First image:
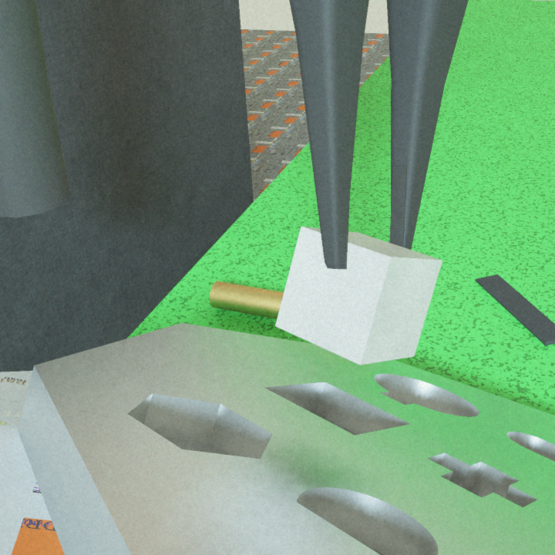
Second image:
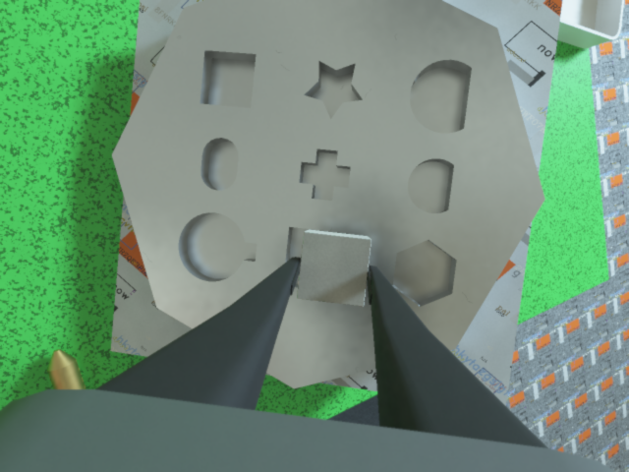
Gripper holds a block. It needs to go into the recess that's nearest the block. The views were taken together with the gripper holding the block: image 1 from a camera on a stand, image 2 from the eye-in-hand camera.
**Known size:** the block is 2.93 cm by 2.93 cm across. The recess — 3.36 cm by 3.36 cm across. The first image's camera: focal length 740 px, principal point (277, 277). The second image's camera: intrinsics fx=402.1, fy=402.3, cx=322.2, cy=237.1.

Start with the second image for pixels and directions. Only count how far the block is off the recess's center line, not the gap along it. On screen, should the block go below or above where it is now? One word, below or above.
below

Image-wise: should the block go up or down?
Down

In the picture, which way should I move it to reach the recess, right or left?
left

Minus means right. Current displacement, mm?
-12.5 mm

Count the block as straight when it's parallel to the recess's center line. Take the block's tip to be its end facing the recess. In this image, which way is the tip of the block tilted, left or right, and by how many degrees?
Left, 3 degrees
